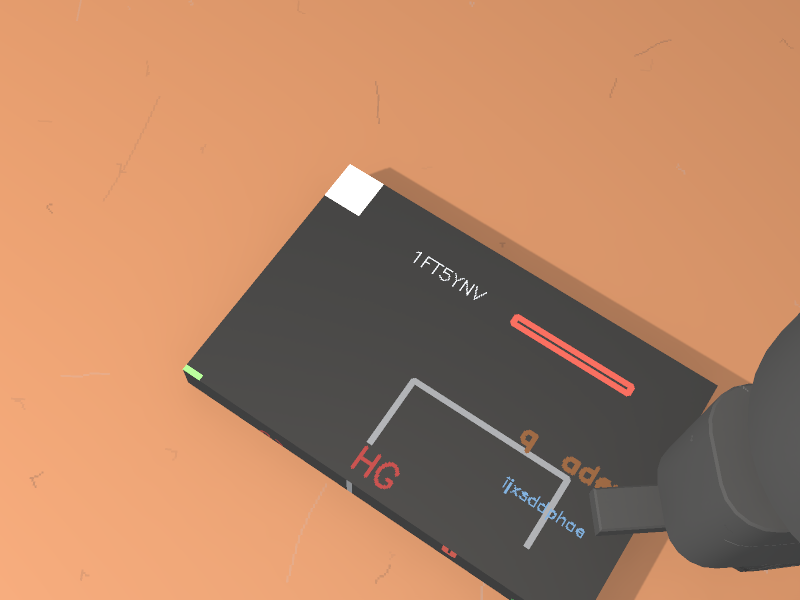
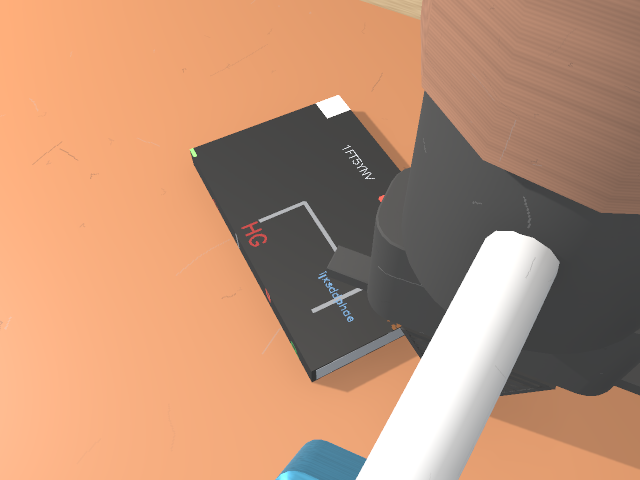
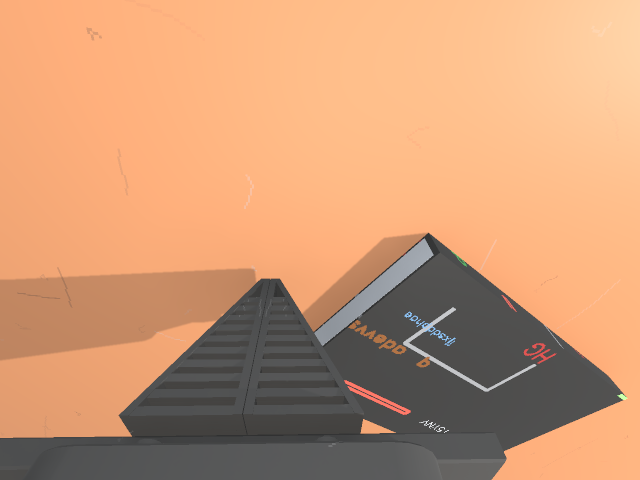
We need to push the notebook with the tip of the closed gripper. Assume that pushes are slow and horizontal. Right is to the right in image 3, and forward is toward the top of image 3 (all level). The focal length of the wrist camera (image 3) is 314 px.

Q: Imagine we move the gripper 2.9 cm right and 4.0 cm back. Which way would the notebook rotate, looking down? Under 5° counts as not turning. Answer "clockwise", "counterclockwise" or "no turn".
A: counterclockwise

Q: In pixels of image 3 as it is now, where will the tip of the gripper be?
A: (349, 364)
